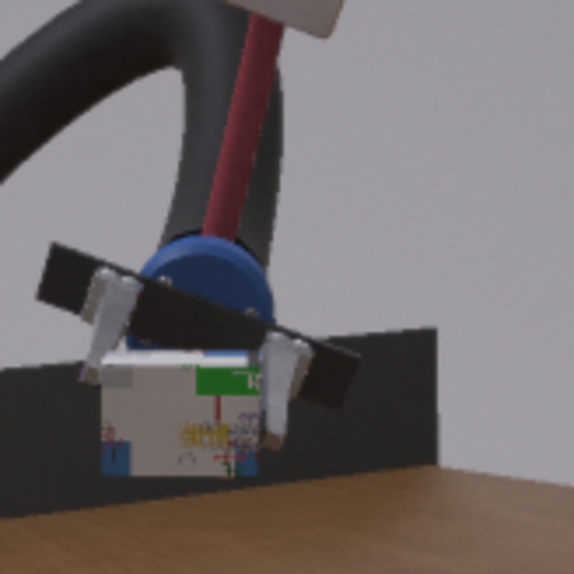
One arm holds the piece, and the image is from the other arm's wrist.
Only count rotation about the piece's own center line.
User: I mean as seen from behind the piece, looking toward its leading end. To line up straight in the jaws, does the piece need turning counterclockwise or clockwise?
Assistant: Counterclockwise
